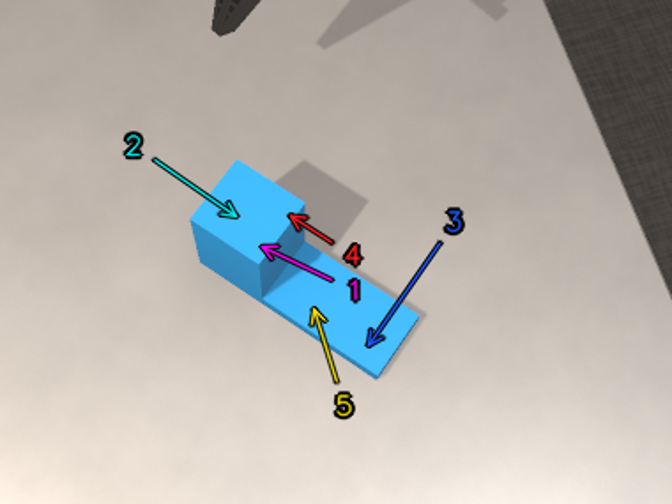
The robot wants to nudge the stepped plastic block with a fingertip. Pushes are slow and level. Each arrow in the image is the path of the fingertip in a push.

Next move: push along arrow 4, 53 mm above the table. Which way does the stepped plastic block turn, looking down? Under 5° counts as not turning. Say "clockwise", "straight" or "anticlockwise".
anticlockwise
